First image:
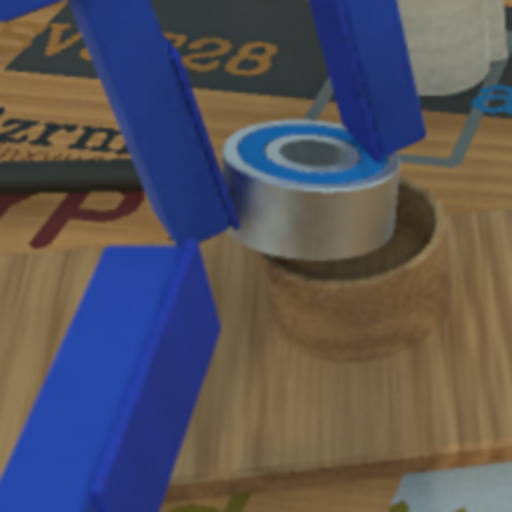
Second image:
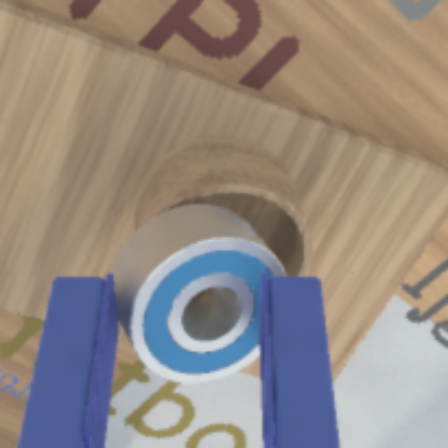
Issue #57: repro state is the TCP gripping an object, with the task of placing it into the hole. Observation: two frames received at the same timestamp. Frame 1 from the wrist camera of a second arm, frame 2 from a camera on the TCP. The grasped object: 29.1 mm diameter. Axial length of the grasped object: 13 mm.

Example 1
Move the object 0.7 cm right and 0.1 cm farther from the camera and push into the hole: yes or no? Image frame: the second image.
No. Swing the object's tail end 15 degrees left and 4 degrees farther from the camera, pivoting on its leading end. Then make that move, and slide it straight in.

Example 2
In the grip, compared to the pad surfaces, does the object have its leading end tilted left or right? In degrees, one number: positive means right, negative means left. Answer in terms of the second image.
-21

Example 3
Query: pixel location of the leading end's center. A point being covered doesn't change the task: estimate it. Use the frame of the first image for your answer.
(308, 220)

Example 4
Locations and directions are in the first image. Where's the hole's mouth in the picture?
(351, 225)

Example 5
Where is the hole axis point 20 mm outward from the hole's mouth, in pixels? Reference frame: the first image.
(337, 130)

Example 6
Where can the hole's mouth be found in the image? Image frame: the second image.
(225, 261)

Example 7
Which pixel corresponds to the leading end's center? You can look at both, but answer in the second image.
(187, 276)

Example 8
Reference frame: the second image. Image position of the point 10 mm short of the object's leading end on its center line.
(206, 305)

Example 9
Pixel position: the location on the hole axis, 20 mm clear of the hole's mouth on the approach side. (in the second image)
(239, 332)

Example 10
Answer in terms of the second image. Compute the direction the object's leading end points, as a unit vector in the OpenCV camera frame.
[-0.36, -0.49, 0.79]

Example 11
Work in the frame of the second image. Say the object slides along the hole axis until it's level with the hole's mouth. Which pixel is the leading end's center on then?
(185, 263)

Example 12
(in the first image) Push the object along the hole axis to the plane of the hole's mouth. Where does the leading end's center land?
(311, 239)

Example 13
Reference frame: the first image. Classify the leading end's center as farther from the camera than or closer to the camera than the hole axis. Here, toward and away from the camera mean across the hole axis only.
closer
